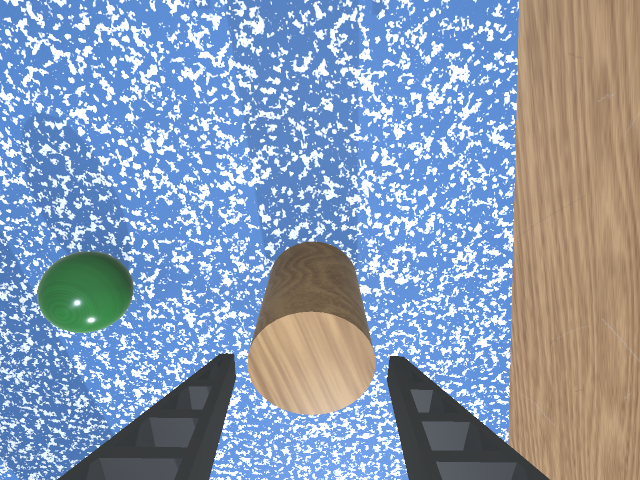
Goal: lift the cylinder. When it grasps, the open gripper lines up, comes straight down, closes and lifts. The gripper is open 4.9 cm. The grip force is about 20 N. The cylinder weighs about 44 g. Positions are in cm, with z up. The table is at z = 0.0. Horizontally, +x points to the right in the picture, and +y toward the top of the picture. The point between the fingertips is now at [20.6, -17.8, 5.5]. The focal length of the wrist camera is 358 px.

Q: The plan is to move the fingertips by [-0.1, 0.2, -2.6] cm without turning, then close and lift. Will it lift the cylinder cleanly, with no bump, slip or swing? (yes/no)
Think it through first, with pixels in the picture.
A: Open fingertips: [246, 315] and [373, 317]
Their height above the table: 2.9 cm
Way in: clear.
The fingers overlap it by 2.7 cm from their tips.
Width at the pads: 3.9 cm
Once gripped, the pads press on it head-on.
Weight: about 44 g
Center of mass: [312, 316], 0.1 cm horizontally from the middle of where it's gripped
The pads can hold that.
Answer: yes

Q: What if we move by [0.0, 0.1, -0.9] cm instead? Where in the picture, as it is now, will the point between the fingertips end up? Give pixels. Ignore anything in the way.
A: [312, 346]

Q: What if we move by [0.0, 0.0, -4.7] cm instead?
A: [313, 293]

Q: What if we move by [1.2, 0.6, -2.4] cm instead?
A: [344, 308]

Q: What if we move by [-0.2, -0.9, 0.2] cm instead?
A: [306, 392]
